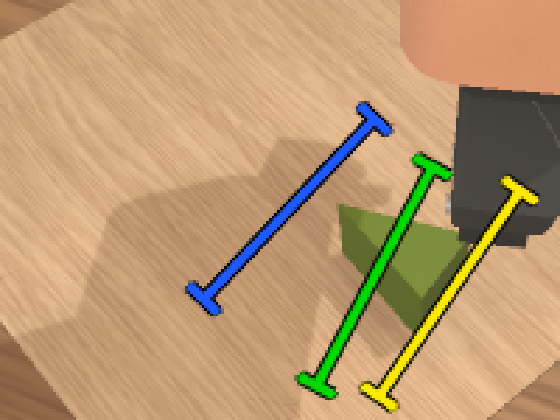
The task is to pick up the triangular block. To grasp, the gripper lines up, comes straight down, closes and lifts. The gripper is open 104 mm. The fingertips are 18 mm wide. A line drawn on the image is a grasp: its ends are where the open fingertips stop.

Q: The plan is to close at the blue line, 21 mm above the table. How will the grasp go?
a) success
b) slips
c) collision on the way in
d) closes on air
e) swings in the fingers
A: d
